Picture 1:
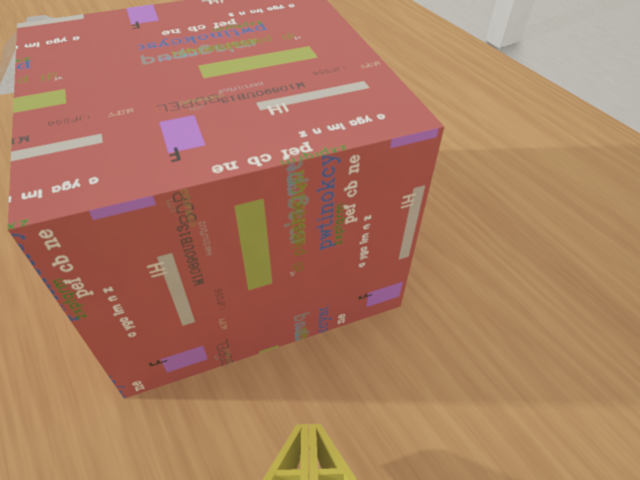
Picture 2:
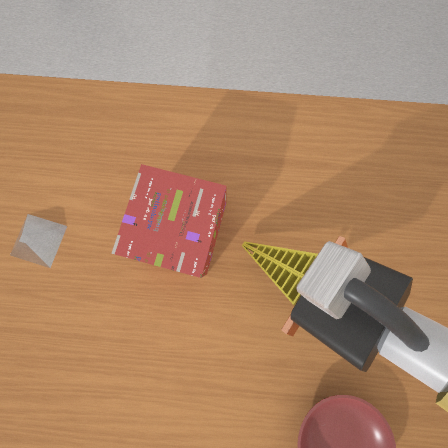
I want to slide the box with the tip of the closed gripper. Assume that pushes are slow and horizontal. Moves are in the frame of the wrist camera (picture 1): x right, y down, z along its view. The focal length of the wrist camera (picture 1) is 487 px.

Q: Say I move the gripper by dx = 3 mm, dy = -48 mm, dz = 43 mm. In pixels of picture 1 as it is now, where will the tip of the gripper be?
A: (320, 246)

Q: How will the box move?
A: It slides, and turns counterclockwise by about 20° (seen from above).

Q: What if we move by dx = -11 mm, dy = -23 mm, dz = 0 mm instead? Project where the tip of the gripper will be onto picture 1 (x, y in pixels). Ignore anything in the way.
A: (264, 346)

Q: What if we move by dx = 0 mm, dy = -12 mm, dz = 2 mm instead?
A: (308, 388)

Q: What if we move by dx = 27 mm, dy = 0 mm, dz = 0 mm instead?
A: (414, 437)
